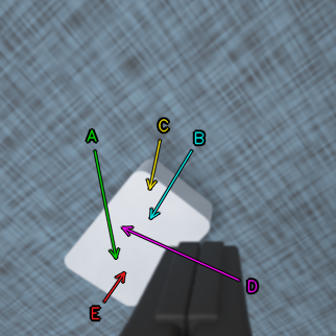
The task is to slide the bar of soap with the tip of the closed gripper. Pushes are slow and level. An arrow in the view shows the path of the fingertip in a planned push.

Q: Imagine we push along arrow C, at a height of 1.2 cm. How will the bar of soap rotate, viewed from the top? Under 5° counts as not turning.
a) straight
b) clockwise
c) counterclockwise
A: a

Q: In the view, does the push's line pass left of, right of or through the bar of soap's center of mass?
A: Through it

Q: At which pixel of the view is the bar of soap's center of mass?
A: (140, 234)

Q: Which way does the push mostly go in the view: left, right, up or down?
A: down

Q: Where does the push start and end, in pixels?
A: From (160, 140) to (149, 188)
